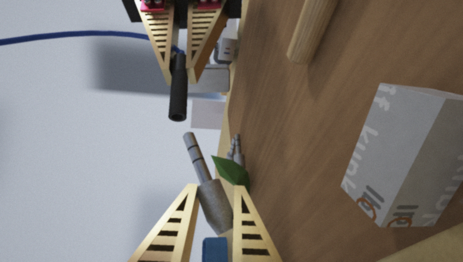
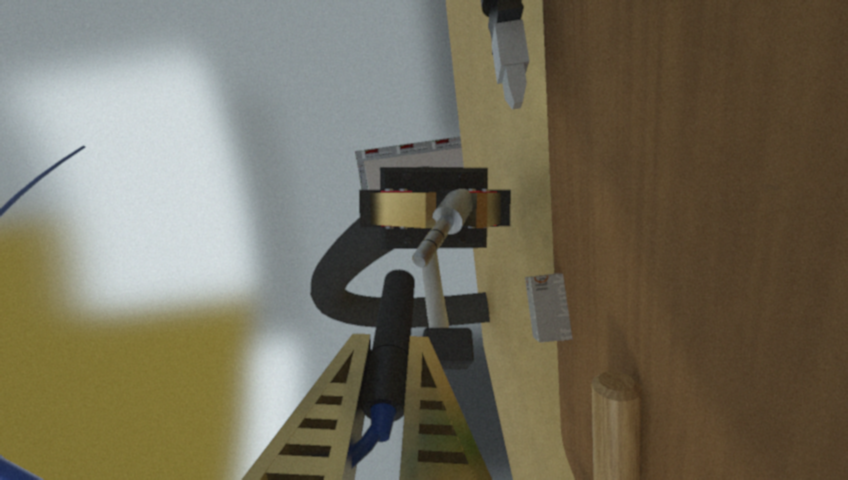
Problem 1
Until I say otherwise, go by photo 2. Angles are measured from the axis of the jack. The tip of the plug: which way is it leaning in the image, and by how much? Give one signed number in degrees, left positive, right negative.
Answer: 20°

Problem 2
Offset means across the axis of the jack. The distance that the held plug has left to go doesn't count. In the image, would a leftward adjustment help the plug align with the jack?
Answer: Yes

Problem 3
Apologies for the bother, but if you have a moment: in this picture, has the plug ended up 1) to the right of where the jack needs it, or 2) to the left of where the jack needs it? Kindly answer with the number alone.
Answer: 1

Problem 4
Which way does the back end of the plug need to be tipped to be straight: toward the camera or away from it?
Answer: The back end needs to be tipped away from the camera.

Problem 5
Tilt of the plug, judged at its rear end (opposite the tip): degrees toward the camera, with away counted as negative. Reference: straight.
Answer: 2°

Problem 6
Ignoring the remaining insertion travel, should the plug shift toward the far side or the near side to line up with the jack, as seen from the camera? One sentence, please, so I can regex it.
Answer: It should shift toward the far side.
